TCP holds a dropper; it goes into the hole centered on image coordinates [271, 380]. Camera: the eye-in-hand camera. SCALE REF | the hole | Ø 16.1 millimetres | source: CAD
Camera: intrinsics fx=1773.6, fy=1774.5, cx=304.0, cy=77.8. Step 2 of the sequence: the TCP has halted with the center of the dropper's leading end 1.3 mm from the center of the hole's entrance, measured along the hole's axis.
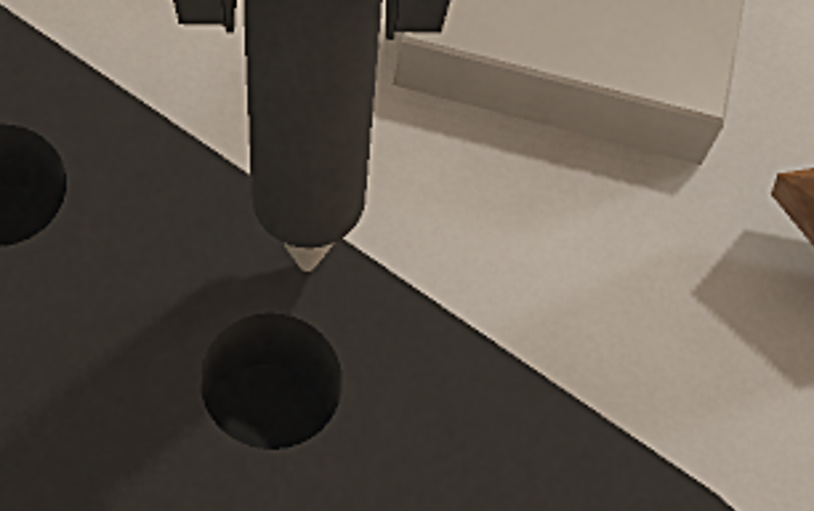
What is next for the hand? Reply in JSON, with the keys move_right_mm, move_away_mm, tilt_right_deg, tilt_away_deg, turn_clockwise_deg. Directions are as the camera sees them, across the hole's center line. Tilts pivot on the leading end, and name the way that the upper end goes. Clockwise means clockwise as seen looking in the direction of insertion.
{"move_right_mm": -2.1, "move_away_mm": -14.2, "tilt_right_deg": 3, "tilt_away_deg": 0, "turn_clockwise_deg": 0}
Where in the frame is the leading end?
x=307, y=263
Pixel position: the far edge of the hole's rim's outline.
x=281, y=313
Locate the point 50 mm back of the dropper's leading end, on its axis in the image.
x=311, y=43
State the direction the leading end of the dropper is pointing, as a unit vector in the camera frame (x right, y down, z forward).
[-0.01, 0.49, 0.87]
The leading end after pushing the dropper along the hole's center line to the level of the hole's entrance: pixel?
x=306, y=267
